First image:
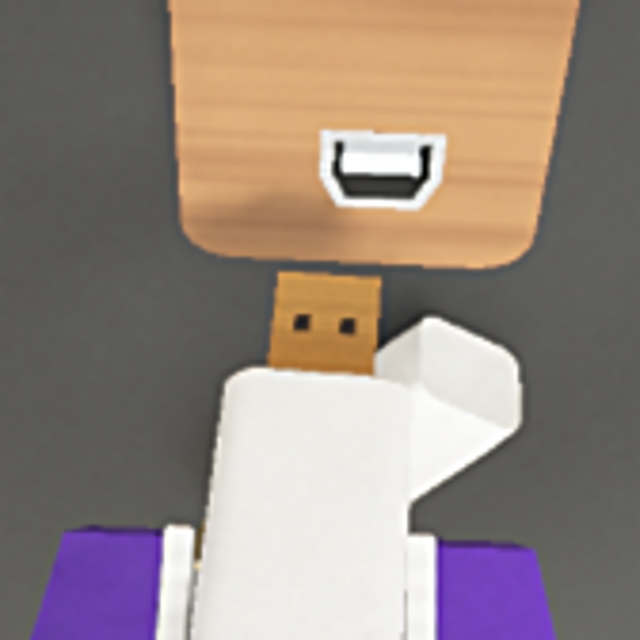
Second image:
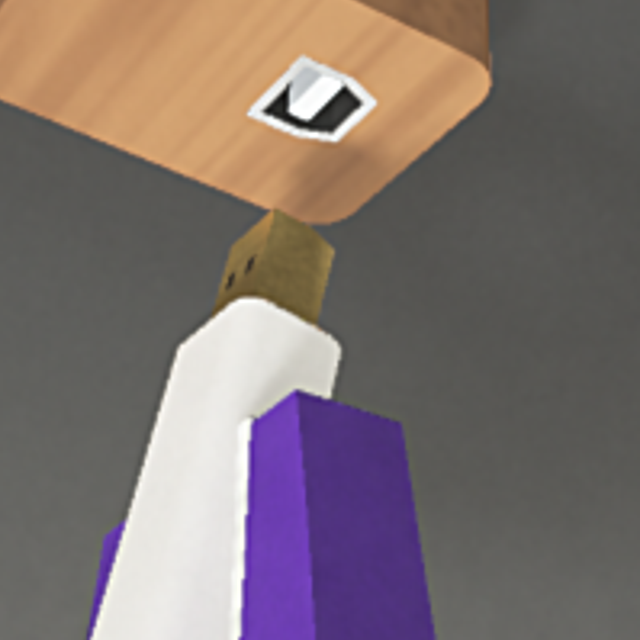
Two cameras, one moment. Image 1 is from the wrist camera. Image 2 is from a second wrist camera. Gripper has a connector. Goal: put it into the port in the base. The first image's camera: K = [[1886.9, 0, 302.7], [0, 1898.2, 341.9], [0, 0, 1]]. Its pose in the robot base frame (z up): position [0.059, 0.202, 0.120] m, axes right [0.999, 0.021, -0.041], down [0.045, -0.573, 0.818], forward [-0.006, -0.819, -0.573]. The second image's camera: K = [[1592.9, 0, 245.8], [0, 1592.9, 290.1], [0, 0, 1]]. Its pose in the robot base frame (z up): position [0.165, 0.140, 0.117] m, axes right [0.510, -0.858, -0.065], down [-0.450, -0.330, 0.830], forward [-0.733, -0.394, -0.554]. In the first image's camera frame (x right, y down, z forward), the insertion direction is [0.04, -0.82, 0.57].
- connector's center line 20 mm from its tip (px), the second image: (239, 421)
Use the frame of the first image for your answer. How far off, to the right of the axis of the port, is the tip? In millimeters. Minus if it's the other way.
-4
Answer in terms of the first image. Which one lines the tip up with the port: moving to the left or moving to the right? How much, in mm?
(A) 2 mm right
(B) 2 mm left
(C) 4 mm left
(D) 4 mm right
D
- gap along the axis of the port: 14 mm
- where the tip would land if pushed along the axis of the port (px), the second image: (293, 125)
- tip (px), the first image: (328, 305)
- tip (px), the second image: (286, 243)
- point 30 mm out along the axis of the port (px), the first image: (374, 477)
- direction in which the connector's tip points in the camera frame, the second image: [0.22, -0.78, 0.58]
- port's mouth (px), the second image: (315, 104)
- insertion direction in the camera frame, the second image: [0.06, -0.83, 0.55]
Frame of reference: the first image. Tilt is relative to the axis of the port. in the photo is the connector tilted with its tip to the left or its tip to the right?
right
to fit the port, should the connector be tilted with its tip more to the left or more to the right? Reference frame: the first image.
left
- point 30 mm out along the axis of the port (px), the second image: (301, 370)
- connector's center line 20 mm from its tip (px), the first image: (310, 500)
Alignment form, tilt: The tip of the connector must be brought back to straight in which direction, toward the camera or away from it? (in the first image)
The tip must be brought back 9° toward the camera.
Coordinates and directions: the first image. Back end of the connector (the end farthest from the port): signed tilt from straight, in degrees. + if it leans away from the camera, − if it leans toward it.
-9°
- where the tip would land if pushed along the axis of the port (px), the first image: (333, 168)
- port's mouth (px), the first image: (381, 170)
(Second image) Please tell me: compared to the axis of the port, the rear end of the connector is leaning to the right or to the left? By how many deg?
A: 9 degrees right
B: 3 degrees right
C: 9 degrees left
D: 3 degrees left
C
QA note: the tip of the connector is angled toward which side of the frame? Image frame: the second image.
Right
